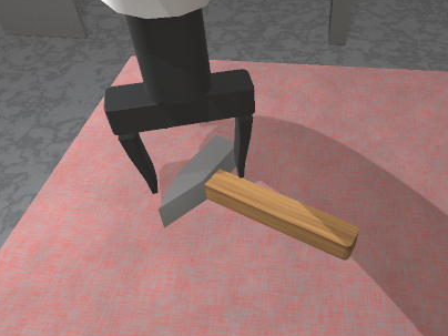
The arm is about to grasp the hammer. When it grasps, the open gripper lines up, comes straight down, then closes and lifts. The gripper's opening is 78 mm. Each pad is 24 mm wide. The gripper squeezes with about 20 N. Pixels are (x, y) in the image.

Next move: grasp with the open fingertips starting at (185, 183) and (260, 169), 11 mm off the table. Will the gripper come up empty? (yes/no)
yes
